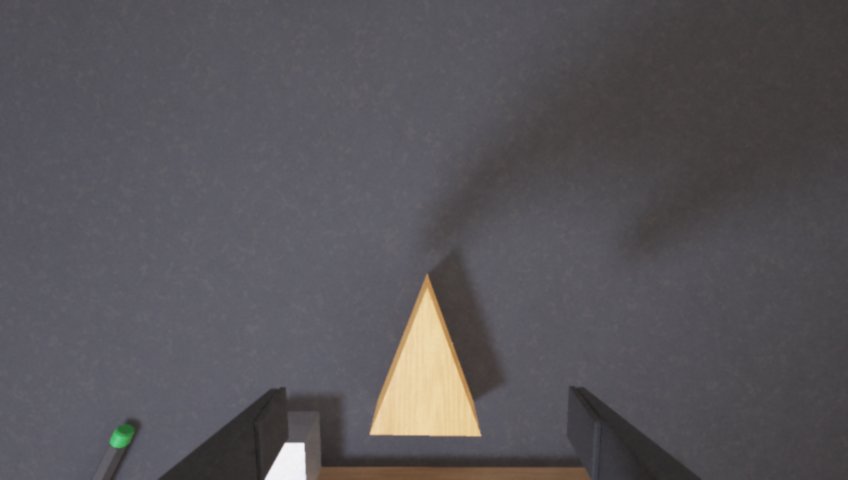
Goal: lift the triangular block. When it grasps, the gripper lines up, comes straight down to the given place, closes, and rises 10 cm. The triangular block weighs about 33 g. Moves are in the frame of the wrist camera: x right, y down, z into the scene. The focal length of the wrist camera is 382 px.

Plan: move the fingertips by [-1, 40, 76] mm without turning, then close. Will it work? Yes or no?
Yes

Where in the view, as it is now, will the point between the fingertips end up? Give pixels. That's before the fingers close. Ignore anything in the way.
[423, 422]

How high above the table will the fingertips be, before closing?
13 mm

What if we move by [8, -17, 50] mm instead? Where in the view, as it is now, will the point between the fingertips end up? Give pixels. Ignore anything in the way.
[444, 322]

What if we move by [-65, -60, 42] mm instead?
[274, 226]
